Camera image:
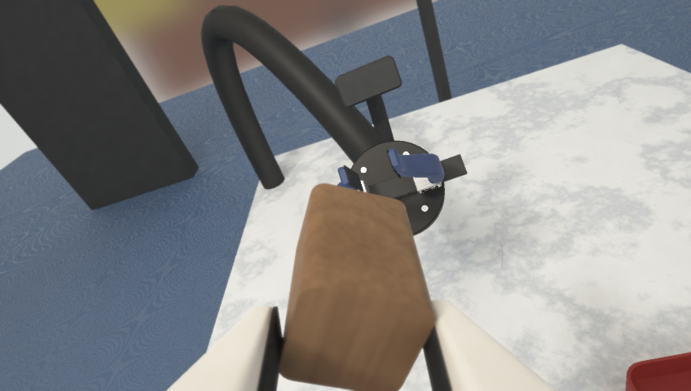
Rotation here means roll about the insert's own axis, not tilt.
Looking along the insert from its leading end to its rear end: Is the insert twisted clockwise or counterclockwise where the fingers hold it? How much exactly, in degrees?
Counterclockwise, 17°
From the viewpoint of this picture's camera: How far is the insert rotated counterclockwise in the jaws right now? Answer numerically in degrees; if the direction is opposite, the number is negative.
-17
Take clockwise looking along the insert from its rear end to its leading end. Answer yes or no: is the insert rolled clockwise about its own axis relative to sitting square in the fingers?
Yes
